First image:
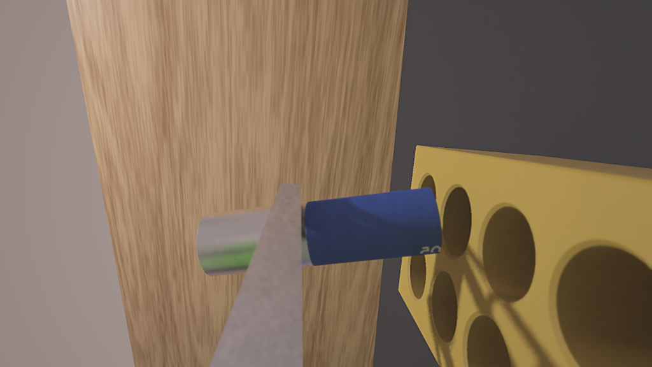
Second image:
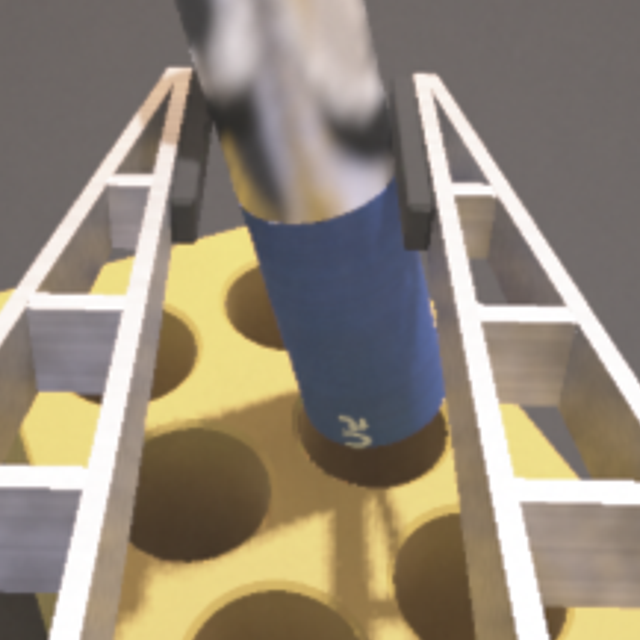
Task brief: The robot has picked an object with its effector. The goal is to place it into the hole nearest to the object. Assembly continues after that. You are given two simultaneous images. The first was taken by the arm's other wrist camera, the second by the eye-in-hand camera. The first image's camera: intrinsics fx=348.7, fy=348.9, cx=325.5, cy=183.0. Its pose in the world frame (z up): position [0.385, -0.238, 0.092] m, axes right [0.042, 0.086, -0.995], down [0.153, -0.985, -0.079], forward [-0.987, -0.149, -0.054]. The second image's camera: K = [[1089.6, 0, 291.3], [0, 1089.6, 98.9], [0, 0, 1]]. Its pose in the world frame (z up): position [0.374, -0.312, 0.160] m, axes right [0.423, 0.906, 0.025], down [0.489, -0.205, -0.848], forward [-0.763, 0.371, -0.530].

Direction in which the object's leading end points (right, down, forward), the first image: [0.99, -0.12, -0.10]
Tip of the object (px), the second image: (375, 390)
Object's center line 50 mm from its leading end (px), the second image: (283, 51)
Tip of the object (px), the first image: (434, 219)
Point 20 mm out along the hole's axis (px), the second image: (383, 305)
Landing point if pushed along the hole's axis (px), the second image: (372, 421)
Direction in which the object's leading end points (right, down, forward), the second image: [0.23, 0.83, 0.50]
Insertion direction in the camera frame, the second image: [-0.03, 0.85, 0.53]
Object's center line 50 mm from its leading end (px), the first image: (259, 239)
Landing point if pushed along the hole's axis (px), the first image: (453, 221)
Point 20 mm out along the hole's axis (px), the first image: (382, 216)
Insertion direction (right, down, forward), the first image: [1.00, 0.08, 0.05]
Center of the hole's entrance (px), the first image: (453, 221)
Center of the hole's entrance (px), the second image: (372, 421)

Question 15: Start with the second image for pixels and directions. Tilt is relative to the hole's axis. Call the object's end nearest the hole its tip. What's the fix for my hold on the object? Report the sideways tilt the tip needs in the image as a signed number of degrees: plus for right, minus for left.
-15°

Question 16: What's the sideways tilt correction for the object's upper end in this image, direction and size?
Right, 15°
